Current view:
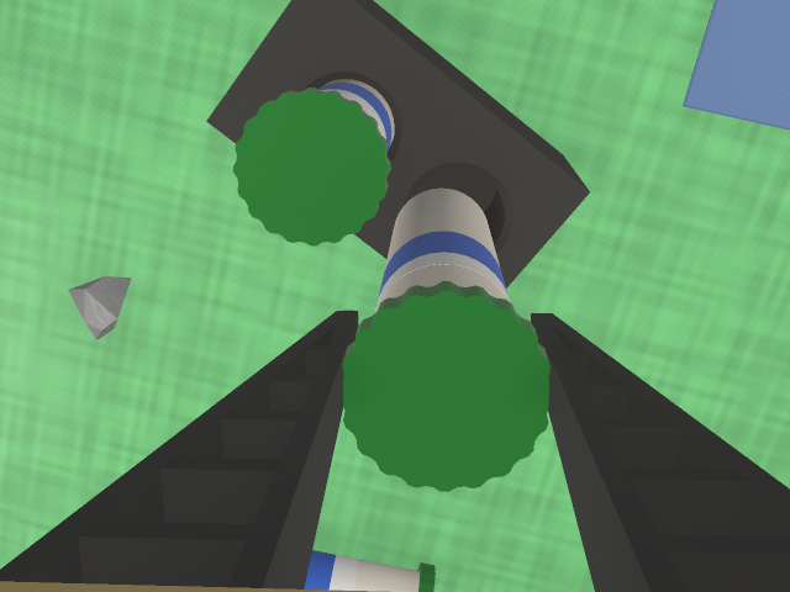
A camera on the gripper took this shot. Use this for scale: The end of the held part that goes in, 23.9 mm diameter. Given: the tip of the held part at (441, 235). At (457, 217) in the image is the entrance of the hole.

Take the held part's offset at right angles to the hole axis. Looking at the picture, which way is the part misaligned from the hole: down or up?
Down
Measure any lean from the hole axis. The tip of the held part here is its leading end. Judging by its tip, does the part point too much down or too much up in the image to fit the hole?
down
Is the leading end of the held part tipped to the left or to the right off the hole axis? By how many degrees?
left, 1°
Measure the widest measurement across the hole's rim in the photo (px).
96 px
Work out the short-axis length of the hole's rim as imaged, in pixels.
92 px
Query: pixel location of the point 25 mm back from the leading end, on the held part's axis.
(441, 258)
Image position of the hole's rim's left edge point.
(409, 216)
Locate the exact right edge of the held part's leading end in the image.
(484, 235)
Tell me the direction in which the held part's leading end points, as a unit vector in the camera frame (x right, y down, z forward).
[0.04, -0.27, 0.96]
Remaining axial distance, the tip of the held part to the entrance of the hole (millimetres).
Hard to tell when looking along the axis: probably 0 to 17 mm. A side view would settle it.
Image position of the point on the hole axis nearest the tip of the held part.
(457, 224)
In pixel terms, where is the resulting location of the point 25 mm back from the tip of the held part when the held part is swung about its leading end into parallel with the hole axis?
(439, 262)
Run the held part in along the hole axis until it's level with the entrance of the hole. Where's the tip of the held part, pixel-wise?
(441, 227)
